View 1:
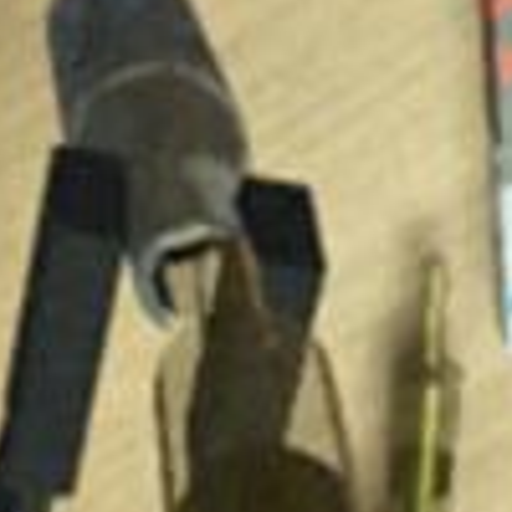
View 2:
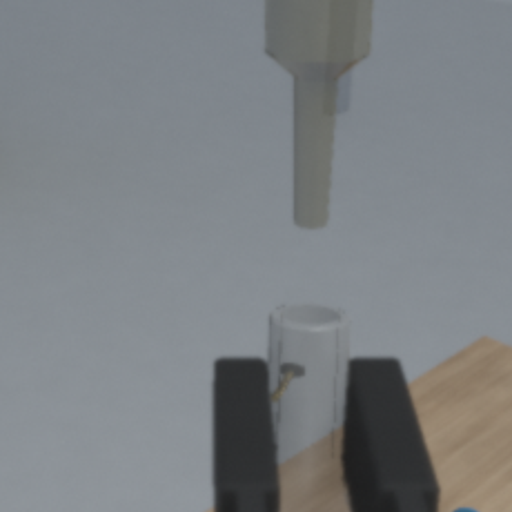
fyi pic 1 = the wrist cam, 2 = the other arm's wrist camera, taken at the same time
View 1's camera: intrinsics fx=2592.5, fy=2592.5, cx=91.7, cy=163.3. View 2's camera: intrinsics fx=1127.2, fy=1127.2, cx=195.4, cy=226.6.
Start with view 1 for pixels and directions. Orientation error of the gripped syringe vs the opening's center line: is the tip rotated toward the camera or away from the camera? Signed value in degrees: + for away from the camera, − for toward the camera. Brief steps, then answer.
Tip at (223,260)
30 mm back along its center line: (254,452)
If it were straight, that would be at (271,402)
The difference has a component of 44.2 px away from the camera
At about 14.83 px/mm, that's 44.2 / 14.83 = 3.0 mm
Its tail end leans asin(3.0 / 30) = 6° that way, so its tip points toward the camera
Answer: -6
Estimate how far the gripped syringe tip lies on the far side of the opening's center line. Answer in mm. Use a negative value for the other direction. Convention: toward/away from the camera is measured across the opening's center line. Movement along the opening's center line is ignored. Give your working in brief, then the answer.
View 1: tip at (223,260), opening at (196,278)
View 2: tip at (310,222), opening at (310,314)
Let g be the gap along the axis, d the offset away from view 1's camera, and s the offset to the right in view 1
s ≈ 2.3 mm
In view 1 it looks -0.7 mm out along the axis: 0.32 g + 0.95 d - 0.02 s = -0.7
In view 2 it looks 11.1 mm out along the axis: 0.95 g - 0.26 d + 0.18 s = 11.1
Solving: g = 10.1 mm, d = -4.1 mm
Answer: -4.1
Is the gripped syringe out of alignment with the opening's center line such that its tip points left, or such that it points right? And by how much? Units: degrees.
right, 4 degrees
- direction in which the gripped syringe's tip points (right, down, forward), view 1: [-0.02, -0.37, 0.93]
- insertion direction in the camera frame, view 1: [-0.05, -0.26, 0.96]
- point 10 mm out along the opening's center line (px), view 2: (313,234)
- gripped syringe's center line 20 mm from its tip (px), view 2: (316,61)
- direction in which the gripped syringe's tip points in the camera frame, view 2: [0.00, 0.93, 0.36]
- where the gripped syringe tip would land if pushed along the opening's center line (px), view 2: (307,302)
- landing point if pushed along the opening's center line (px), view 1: (209,221)
